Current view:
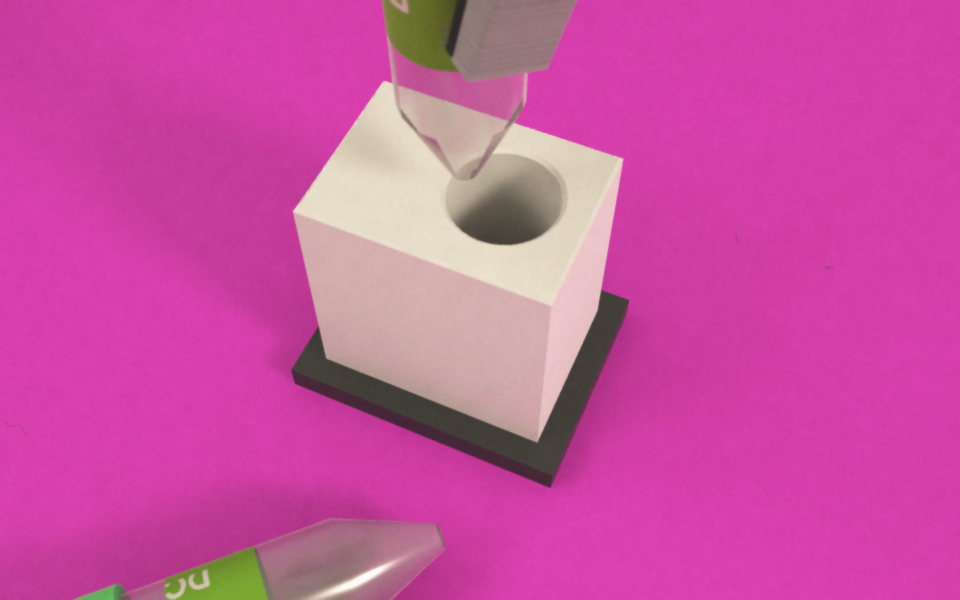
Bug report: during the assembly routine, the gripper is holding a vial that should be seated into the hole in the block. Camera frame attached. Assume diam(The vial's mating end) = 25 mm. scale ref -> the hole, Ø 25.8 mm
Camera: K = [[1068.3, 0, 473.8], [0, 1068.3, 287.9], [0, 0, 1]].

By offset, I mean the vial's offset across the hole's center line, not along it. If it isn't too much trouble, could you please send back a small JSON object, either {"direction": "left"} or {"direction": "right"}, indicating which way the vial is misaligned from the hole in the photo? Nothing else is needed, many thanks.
{"direction": "left"}
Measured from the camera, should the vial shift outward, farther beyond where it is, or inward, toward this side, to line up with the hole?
Outward
